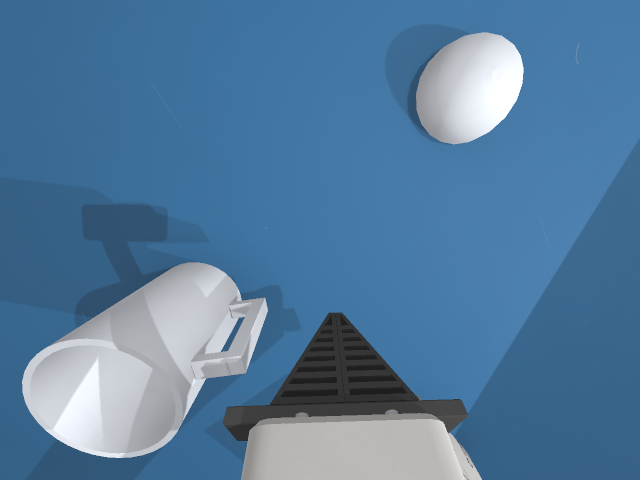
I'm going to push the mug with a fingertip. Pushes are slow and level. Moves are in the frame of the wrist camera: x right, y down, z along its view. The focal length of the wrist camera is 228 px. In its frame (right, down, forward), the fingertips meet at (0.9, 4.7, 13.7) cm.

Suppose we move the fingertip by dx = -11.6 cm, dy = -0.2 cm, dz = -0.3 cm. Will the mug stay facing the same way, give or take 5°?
No
